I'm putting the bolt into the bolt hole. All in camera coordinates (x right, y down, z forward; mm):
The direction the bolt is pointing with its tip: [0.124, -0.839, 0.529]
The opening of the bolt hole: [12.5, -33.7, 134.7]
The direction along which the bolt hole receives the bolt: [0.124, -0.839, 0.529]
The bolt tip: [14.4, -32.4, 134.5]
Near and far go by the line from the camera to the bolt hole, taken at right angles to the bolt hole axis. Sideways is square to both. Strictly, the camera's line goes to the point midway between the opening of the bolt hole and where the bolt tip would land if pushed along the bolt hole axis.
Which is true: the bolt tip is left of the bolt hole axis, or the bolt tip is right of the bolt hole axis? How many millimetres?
right, 2.0 mm
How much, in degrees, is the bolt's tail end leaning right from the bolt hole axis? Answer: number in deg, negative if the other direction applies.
0.0
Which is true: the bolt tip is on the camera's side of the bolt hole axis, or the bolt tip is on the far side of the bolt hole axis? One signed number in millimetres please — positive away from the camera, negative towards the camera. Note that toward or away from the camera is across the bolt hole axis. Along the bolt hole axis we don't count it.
0.6
